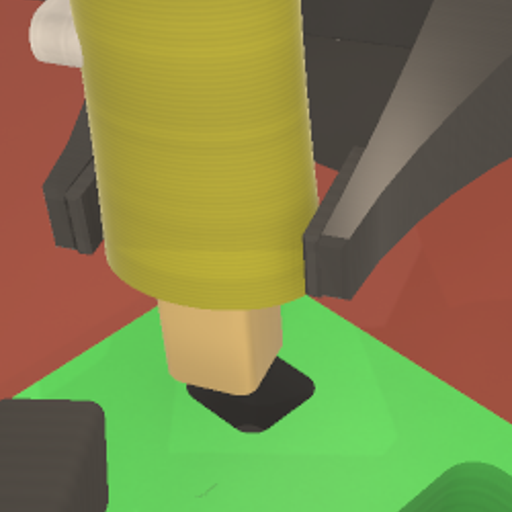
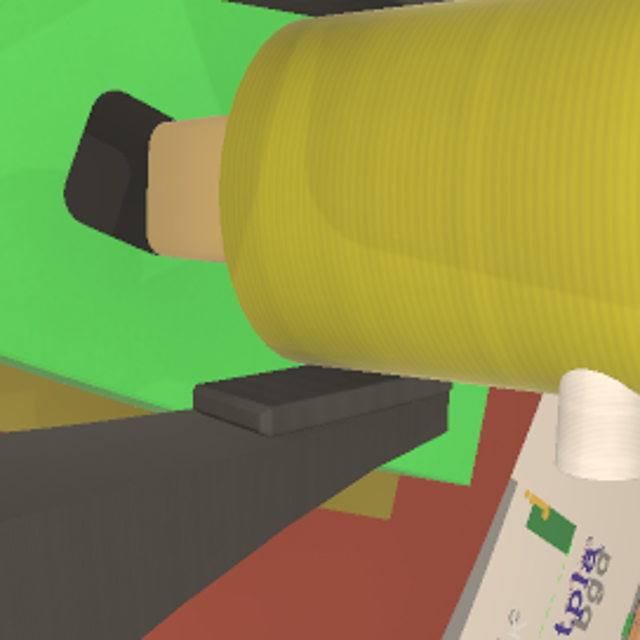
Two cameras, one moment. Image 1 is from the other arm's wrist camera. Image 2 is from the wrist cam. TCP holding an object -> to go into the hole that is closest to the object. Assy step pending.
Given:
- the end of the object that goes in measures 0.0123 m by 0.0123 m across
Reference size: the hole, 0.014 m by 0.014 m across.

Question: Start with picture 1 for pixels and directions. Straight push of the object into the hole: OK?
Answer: No. Swing the object's back end 5 degrees to the right, pivoting on its tip. Turn it 21 degrees clockwise, as seen from its back end. Move the object 3 mm to the right and 2 mm away from the viewer. Then guide it straight in.
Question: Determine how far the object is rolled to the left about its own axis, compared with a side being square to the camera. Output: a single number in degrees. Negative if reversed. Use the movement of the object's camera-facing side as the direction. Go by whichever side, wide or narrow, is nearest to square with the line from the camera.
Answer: 28
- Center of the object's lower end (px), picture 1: (226, 359)
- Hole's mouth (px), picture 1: (250, 387)
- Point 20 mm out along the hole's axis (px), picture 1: (253, 269)
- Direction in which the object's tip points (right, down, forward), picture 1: [0.05, 0.67, 0.74]
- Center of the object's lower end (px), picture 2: (200, 190)
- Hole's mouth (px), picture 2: (138, 173)
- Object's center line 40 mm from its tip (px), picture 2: (582, 190)
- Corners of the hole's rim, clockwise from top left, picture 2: (102, 79), (212, 139), (175, 264), (55, 212)
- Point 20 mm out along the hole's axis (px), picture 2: (262, 144)
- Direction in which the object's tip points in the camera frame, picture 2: [-0.70, 0.00, 0.71]
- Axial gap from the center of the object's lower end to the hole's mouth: 7 mm
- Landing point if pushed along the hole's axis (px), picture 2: (163, 197)
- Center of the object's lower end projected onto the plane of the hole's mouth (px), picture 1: (226, 396)
